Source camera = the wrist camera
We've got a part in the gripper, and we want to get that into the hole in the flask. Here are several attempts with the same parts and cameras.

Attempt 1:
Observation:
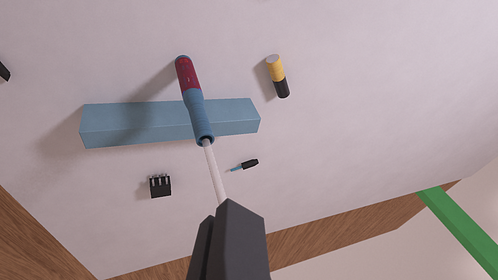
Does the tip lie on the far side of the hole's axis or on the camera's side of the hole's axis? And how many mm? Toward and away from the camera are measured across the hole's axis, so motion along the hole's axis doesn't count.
0 mm
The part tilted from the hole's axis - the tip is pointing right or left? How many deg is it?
0 degrees
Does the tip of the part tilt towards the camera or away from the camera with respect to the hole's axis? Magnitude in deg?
0 degrees
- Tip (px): [205, 141]
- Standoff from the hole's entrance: 1 mm

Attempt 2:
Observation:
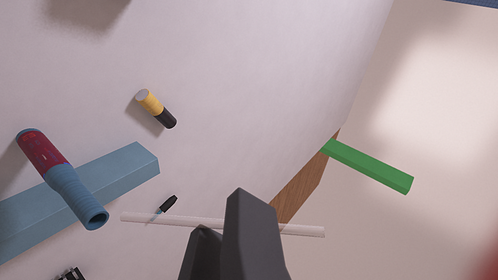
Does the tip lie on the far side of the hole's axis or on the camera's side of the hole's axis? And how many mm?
Camera's side, 4 mm
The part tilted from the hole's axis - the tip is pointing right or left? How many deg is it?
Left, 33 degrees
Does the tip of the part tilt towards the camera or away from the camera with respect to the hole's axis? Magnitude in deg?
Away, 4 degrees
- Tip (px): [122, 216]
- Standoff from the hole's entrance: 11 mm

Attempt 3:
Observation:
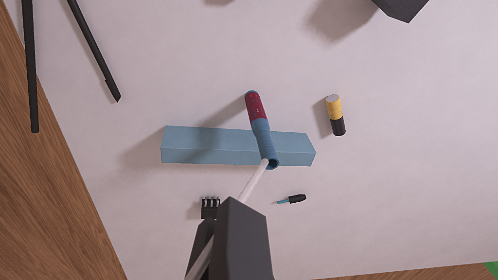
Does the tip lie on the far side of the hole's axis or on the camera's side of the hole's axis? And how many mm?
Camera's side, 5 mm
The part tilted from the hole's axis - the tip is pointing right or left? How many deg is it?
Right, 24 degrees
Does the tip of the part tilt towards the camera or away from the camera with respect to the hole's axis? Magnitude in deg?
Away, 19 degrees
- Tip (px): [265, 161]
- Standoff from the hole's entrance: 1 mm

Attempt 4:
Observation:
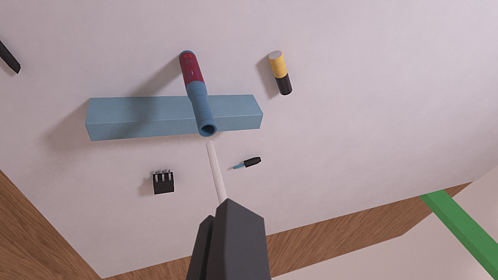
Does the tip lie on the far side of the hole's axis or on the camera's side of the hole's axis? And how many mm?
Far side, 5 mm
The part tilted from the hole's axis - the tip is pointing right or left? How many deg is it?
Right, 1 degree
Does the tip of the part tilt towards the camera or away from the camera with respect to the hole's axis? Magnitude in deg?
Away, 1 degree
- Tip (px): [209, 143]
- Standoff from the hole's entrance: 7 mm

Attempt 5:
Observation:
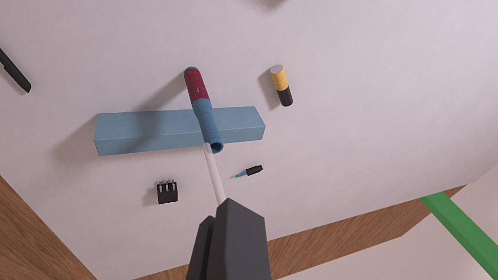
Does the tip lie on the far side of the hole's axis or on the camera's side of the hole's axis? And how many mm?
Camera's side, 6 mm
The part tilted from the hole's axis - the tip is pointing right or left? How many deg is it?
0 degrees
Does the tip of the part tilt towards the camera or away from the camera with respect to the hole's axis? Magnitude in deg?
Away, 2 degrees
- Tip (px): [206, 145]
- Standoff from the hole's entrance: 2 mm

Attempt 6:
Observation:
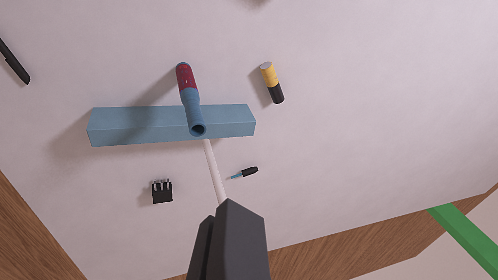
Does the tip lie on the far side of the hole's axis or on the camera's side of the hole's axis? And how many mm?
Camera's side, 3 mm
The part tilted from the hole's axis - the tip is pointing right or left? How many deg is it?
Left, 1 degree
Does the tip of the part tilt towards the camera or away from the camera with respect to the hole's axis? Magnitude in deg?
Towards, 6 degrees
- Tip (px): [205, 141]
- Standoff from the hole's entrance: 17 mm

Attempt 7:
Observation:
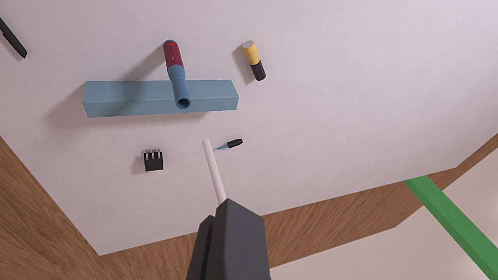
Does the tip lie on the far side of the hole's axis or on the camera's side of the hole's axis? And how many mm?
Camera's side, 9 mm
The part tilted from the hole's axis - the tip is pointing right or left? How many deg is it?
0 degrees
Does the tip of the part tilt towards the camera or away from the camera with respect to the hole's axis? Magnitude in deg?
0 degrees
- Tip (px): [205, 141]
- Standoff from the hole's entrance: 55 mm
